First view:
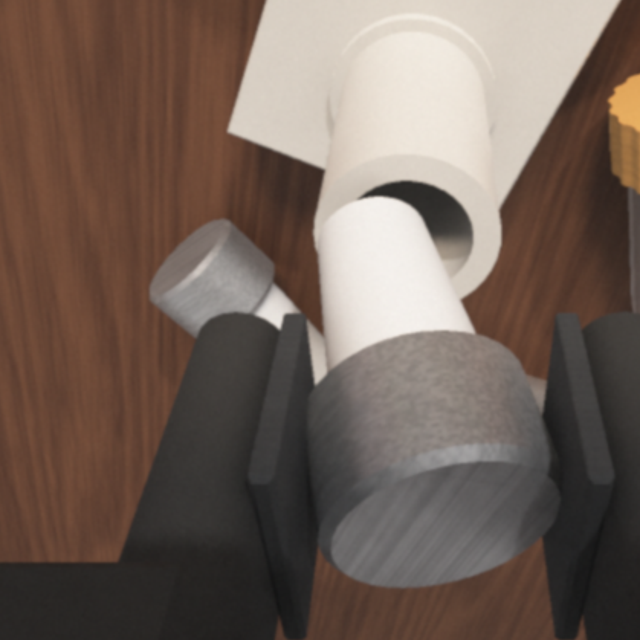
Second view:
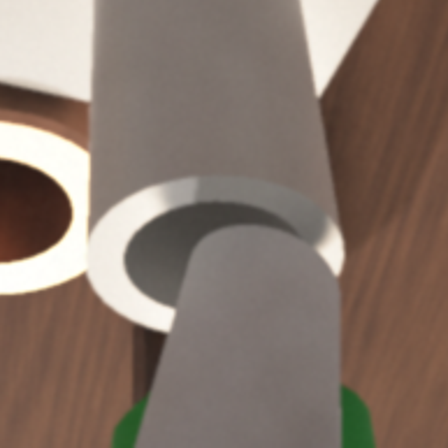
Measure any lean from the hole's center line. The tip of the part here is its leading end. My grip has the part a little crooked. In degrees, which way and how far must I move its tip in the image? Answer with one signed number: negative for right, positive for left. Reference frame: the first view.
-13°

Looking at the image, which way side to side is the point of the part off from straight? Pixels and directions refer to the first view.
Left

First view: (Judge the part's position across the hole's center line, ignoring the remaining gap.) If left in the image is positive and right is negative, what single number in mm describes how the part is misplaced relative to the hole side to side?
+4 mm

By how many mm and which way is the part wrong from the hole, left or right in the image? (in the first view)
4 mm left

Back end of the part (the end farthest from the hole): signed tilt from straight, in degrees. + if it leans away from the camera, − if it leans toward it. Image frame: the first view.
6°

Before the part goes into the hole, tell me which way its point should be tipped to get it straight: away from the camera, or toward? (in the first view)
Away
